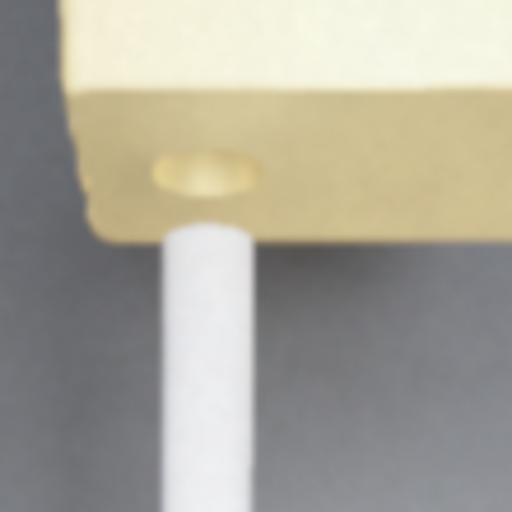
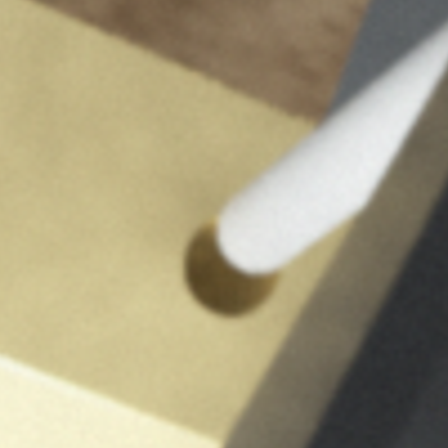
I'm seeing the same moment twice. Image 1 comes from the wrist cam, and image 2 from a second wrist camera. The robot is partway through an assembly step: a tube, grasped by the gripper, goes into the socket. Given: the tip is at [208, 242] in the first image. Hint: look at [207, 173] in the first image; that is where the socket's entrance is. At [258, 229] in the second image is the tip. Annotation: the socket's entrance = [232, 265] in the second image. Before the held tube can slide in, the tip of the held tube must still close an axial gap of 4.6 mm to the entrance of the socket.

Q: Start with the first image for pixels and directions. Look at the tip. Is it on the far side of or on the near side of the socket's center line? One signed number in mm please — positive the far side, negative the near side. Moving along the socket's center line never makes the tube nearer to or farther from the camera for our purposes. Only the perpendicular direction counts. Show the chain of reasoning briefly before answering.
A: The first image: tip at [208, 242], socket at [207, 173]
The second image: tip at [258, 229], socket at [232, 265]
Let g be the gap along the axis, d the offset away from the first image's camera, and s the offset to the right in the first image
s ≈ 0.0 mm
In the first image it looks 5.0 mm out along the axis: 0.93 g + 0.36 d = 5.0
In the second image it looks 3.5 mm out along the axis: 0.42 g + 0.78 d - 0.47 s = 3.5
Solving: g = 4.6 mm, d = 2.0 mm
So: 2.0
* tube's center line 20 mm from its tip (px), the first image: [208, 491]
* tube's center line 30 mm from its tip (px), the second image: [399, 120]
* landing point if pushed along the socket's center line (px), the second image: [240, 244]
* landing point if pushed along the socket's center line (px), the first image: [207, 183]
